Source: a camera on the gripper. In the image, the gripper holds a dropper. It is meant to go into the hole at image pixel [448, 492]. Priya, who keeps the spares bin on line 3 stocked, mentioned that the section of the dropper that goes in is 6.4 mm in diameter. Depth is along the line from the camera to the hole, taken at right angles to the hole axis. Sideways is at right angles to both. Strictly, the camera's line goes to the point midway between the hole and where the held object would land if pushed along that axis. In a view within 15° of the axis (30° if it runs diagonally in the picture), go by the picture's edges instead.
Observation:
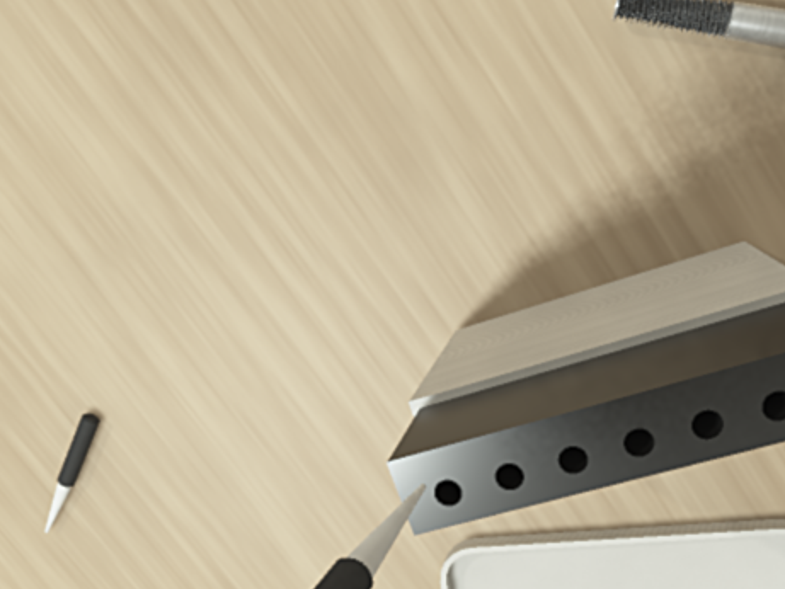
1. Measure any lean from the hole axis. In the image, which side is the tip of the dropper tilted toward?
Right
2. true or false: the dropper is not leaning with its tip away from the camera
true
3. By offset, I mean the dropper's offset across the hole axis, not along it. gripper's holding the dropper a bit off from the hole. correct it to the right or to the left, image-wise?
to the right
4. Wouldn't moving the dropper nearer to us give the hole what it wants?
No
